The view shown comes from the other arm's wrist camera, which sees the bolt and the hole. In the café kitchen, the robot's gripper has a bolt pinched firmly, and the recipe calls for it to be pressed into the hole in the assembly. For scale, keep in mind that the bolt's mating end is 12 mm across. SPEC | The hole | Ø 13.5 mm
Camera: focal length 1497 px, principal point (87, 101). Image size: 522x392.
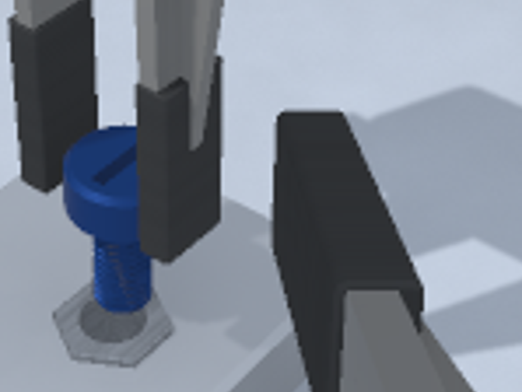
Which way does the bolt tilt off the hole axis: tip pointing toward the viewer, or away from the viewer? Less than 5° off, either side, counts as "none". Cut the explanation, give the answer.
none
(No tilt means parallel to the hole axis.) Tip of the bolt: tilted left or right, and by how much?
Left by 2°
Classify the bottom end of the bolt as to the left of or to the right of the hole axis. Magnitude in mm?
2.2 mm right
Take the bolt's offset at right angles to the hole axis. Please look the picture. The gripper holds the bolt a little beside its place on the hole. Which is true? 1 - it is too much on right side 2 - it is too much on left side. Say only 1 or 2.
1
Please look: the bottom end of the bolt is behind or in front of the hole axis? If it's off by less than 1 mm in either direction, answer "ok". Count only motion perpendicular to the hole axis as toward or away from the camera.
behind
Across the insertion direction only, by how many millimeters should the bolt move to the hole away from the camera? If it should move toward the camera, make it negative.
-5.9 mm
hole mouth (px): (112, 318)
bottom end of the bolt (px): (122, 293)
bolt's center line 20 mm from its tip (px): (123, 221)
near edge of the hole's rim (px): (113, 343)
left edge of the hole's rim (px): (78, 319)
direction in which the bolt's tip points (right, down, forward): [0.01, 0.77, 0.63]
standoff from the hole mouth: 0.8 mm
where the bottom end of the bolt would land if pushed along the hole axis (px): (122, 296)
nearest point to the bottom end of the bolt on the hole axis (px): (112, 315)
